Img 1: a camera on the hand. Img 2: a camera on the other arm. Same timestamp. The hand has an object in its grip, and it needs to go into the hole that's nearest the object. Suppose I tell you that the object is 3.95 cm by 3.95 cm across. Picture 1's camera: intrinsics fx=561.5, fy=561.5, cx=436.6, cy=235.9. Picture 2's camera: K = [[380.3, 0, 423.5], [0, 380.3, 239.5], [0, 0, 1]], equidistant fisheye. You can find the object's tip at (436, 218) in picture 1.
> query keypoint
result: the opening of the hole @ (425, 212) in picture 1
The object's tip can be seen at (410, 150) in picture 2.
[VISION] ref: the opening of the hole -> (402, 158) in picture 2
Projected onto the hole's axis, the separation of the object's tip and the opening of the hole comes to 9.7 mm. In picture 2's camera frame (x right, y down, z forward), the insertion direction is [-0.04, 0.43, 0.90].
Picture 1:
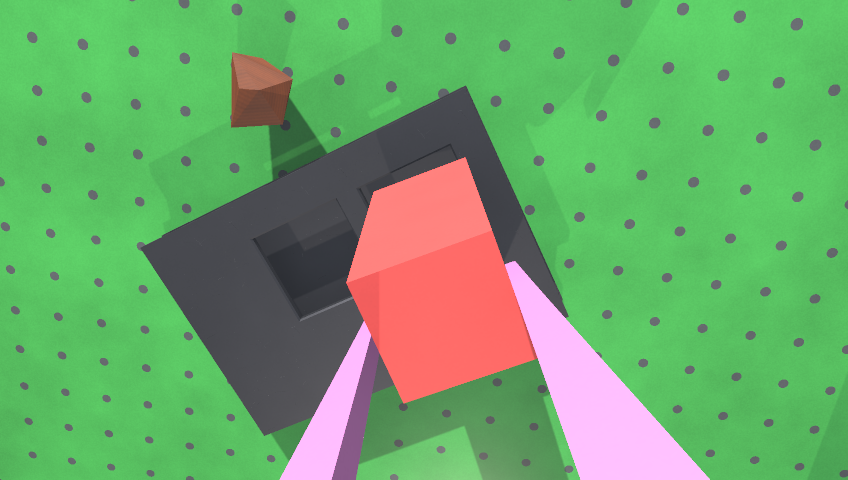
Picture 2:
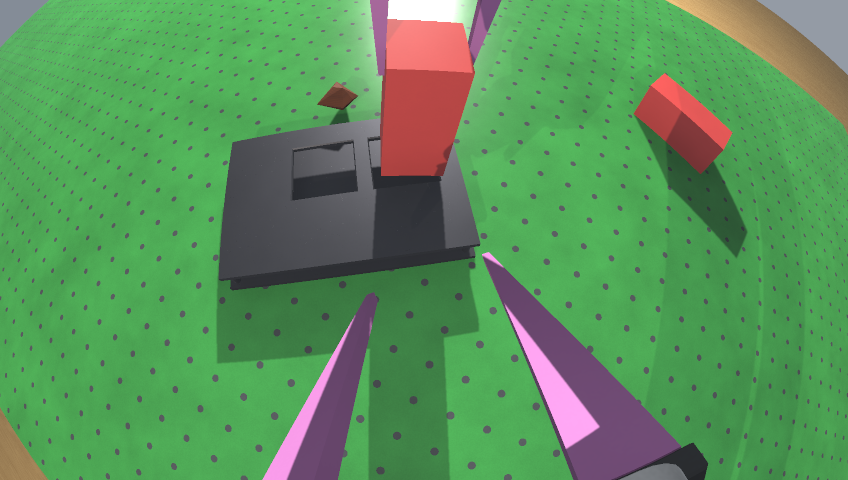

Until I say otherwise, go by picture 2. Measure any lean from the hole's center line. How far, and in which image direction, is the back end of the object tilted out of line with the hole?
5° to the right
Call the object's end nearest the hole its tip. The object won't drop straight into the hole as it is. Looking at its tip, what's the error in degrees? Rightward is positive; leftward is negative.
-5°
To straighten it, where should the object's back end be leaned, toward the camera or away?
It should be leaned away from the camera.
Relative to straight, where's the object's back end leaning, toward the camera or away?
It's leaning toward the camera.
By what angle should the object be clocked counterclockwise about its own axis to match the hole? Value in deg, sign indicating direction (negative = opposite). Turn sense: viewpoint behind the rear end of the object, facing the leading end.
5
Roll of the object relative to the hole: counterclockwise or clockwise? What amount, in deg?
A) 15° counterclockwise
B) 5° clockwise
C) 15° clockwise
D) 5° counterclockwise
B
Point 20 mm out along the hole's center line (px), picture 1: (421, 226)
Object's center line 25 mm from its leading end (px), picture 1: (438, 239)
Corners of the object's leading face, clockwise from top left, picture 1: (373, 191), (465, 157), (496, 243), (409, 275)
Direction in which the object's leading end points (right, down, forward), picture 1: [-0.03, -0.34, 0.94]
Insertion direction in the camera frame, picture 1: [0.07, -0.31, 0.95]
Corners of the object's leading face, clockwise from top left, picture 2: (380, 127), (437, 127), (443, 175), (380, 175)
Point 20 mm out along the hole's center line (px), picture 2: (402, 138)
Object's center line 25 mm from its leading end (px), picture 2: (414, 126)
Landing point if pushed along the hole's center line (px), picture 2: (410, 159)
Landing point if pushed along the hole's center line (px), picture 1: (438, 212)
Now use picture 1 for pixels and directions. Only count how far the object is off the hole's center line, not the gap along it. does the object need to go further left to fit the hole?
yes
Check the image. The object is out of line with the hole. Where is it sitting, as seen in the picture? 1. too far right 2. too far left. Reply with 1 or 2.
1
